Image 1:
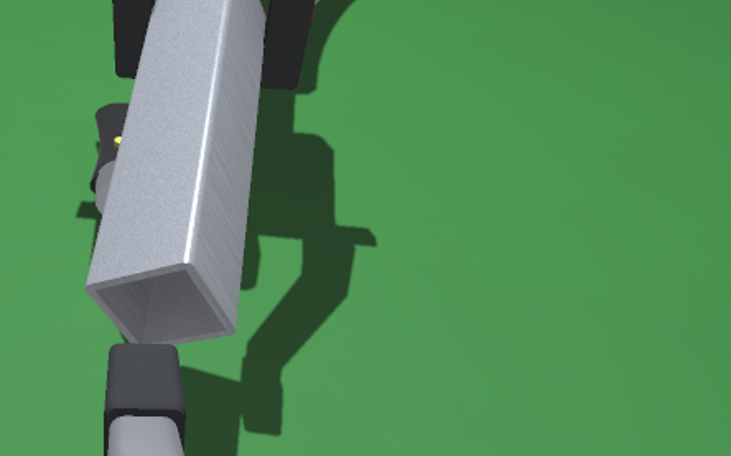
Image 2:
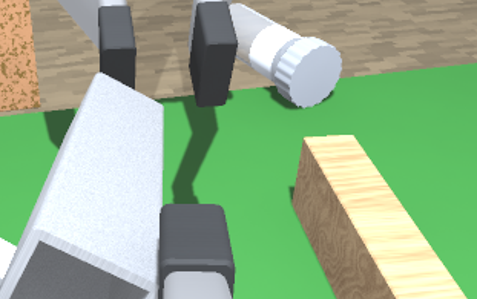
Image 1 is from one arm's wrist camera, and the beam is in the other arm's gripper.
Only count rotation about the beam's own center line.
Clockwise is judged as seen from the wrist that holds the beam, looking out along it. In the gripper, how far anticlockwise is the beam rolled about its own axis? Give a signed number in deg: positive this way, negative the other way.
-28
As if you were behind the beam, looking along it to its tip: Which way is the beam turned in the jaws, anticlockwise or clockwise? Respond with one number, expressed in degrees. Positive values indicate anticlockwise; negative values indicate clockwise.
-28
